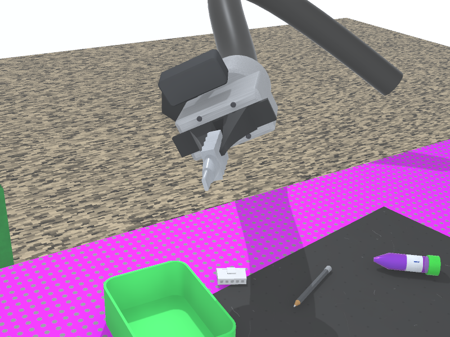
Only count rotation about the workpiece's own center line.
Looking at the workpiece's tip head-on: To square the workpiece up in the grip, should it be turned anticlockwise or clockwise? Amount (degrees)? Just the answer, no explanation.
anticlockwise, 10.2°
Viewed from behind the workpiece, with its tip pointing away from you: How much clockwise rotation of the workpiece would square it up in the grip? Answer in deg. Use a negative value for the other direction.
10.2
